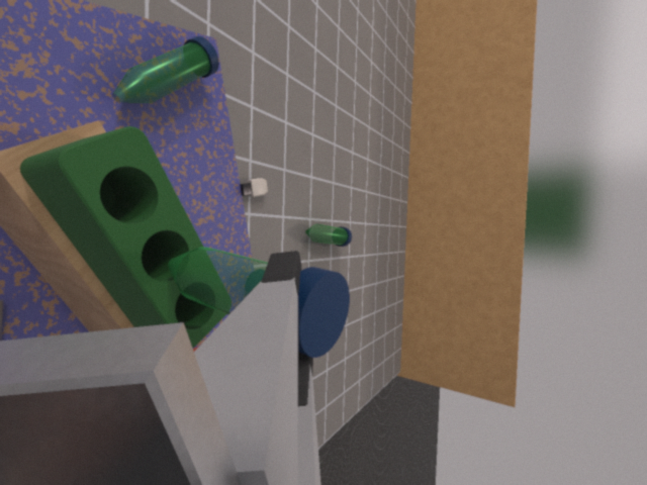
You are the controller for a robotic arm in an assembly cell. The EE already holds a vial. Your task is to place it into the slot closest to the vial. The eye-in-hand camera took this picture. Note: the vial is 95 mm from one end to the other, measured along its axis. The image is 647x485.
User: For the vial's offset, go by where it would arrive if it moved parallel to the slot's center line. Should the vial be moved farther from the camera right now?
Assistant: No

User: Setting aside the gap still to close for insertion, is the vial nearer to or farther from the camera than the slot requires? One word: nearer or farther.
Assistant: farther

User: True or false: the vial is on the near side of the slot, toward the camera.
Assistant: False

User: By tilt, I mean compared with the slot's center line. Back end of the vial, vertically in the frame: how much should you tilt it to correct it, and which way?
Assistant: 6°, up

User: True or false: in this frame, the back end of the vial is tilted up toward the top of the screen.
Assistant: False

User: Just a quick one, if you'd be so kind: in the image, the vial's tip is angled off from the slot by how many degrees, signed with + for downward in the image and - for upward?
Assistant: -6°

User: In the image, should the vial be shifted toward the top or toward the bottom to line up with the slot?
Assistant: Toward the top
